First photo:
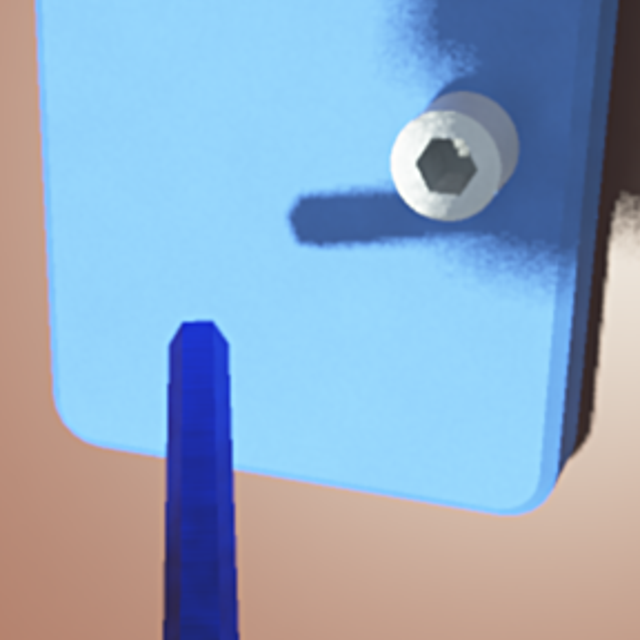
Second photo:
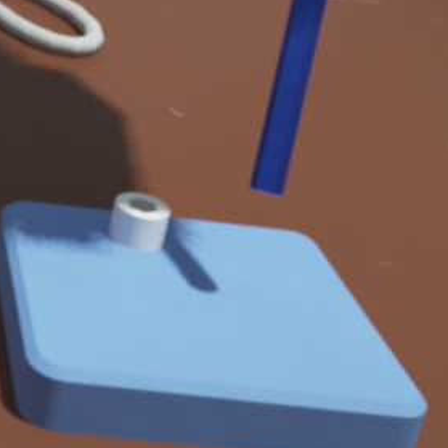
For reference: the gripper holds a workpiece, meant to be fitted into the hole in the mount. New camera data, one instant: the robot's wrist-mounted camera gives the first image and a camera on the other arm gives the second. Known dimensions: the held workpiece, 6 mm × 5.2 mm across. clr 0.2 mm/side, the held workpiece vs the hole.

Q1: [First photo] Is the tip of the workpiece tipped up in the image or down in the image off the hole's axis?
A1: up
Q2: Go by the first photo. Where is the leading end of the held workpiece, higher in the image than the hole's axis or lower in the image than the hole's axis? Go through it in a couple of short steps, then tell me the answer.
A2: Tip at (198, 342), hole at (445, 166)
Gap along the axis ≈ 15.3 mm
Pushed straight in, it lands at (253, 290)
Its miss has a component of 147.4 px down in the image
Scale that way ≈ 9.48 px/mm
Offset = 147.4 / 9.48 = 15.5 mm
Answer: lower
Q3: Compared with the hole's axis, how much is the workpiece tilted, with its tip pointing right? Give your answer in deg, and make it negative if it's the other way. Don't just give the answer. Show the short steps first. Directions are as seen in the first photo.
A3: Tip at (198, 342)
30 mm back along its center line: (200, 519)
If it were straight, that would be at (66, 467)
The difference has a component of 122.6 px right
At about 10.94 px/mm, that's 122.6 / 10.94 = 11.2 mm
Its rear end leans asin(11.2 / 30) = 22° that way, so its tip points left
Answer: -22
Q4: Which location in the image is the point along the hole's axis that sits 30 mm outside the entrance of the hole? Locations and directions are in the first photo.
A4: (351, 265)
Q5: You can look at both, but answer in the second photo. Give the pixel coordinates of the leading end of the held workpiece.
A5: (265, 192)
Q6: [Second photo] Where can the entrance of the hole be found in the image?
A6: (142, 205)
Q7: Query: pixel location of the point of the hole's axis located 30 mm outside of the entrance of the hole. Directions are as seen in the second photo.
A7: (172, 67)
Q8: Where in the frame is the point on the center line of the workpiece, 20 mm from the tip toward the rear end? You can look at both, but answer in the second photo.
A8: (289, 85)
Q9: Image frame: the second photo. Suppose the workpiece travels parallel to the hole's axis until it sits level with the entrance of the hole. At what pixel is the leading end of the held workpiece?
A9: (246, 266)
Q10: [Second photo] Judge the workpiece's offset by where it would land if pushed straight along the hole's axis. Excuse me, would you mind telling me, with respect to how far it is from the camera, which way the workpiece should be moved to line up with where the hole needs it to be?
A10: Farther from the camera
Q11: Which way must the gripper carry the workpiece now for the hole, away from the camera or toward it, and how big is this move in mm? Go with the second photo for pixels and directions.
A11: Away from the camera, 13.4 mm.
